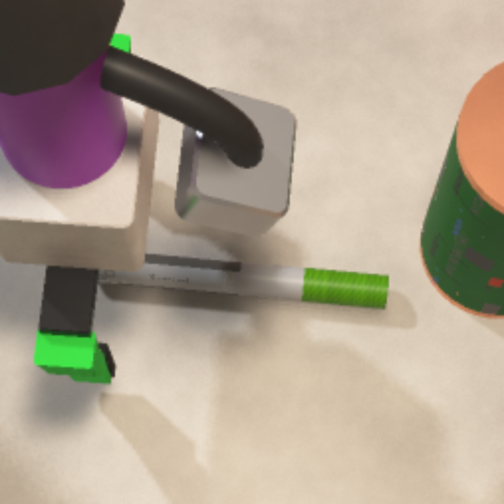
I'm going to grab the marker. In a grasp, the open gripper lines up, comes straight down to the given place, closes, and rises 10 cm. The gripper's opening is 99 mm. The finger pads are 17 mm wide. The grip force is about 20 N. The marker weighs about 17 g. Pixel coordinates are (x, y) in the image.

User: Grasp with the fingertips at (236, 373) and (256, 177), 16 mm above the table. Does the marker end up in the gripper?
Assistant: No
